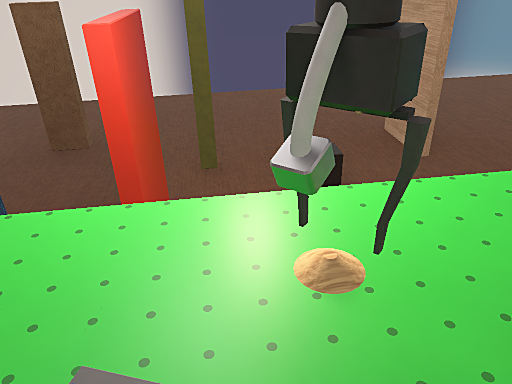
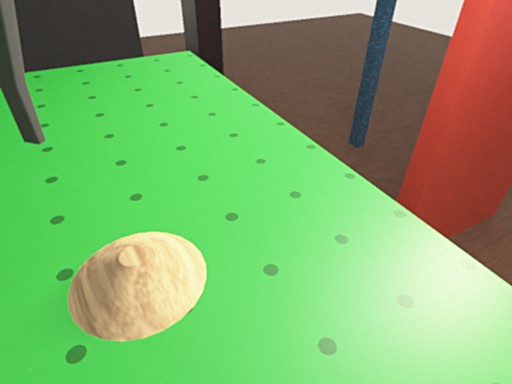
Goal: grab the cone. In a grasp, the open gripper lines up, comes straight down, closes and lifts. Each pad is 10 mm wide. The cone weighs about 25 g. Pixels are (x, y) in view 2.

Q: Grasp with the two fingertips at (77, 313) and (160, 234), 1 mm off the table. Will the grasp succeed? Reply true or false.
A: false
